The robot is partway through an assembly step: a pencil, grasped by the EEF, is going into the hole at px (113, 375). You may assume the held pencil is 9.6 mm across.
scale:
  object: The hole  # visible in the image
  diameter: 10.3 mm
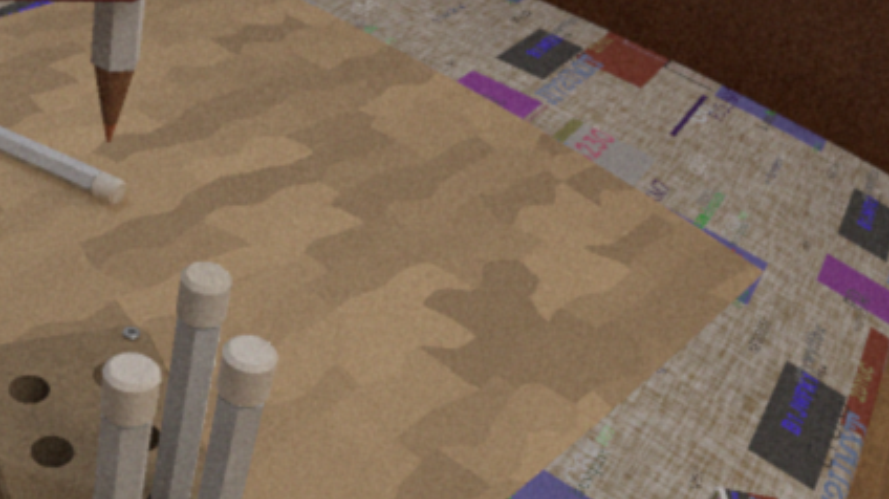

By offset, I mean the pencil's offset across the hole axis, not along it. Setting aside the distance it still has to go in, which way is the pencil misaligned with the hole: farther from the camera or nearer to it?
Nearer
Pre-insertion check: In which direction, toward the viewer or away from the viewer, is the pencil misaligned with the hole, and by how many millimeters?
Toward the viewer, 14 mm
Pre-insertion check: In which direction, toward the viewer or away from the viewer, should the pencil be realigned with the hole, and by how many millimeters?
Away from the viewer, 14 mm
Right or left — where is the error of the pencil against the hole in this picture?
Left
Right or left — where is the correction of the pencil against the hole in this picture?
Right
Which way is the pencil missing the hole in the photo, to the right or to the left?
It's missing it to the left.
